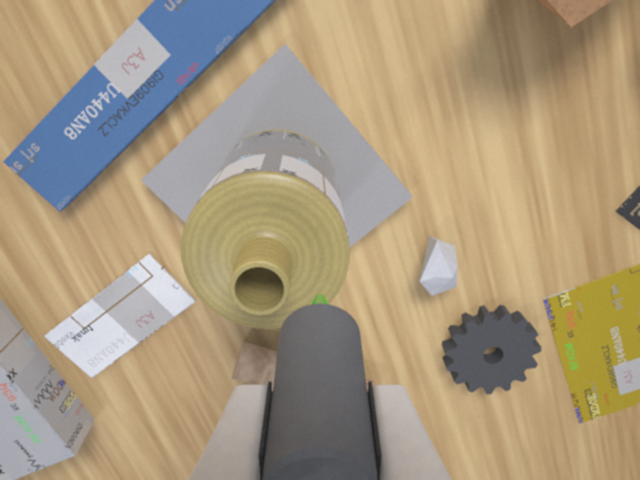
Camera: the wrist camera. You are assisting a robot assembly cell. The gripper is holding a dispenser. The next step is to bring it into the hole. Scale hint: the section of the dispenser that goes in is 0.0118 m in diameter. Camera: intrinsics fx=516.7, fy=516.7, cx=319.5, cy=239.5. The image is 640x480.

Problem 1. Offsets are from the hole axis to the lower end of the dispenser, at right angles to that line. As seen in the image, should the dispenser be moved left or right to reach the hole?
Left
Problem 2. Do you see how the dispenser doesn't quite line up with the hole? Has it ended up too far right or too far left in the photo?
It's ended up too far right.
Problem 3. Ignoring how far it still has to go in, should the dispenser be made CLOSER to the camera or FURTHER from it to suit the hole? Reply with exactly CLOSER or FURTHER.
CLOSER
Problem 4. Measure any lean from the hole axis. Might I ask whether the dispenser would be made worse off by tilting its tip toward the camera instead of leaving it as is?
Yes
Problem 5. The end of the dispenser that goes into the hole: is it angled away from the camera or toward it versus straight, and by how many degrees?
Toward the camera, 4°
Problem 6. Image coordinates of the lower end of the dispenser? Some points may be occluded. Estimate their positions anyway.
(320, 297)
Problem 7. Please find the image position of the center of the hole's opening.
(259, 289)
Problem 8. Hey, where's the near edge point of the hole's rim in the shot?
(260, 267)
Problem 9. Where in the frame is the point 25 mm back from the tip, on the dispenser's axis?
(320, 356)
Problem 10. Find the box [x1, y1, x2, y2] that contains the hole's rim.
[234, 267, 284, 311]
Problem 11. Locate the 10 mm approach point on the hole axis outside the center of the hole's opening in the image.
(255, 307)
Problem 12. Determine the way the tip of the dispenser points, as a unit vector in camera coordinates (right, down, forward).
[0.00, -0.43, 0.90]
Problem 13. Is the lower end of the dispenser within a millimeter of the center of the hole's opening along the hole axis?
yes
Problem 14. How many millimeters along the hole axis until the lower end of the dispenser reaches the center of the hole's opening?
0 mm
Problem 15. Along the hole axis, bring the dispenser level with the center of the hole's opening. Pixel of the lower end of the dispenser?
(319, 297)
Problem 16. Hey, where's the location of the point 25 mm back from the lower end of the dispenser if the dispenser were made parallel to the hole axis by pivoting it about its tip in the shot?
(322, 350)
